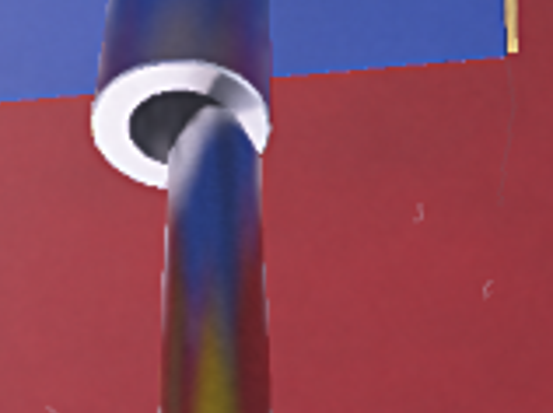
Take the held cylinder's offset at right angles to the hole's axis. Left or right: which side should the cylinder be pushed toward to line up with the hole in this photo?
left
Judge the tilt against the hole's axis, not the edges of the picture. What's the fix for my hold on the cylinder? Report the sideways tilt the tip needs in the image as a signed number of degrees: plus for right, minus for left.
2°
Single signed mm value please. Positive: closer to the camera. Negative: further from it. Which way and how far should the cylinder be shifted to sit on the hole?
-3.0
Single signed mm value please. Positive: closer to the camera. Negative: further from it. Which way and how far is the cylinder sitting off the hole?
3.0
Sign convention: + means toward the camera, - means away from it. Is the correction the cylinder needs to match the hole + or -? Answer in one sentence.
The correction is -.
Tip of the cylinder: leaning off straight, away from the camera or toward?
Away
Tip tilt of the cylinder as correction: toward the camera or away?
As correction, the tip should be tilted 6° toward the camera.
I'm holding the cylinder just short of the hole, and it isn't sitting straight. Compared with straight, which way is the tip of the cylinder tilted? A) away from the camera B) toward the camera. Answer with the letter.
A
